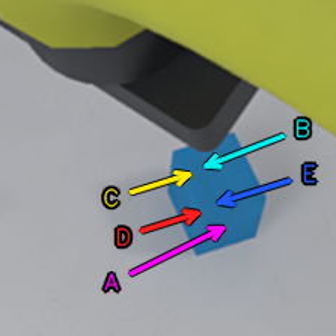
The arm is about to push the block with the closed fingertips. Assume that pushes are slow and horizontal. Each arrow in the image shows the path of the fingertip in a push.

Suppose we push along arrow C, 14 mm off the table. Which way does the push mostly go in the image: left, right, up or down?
right

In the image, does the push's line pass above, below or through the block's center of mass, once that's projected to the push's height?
Above it

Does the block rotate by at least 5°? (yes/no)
yes
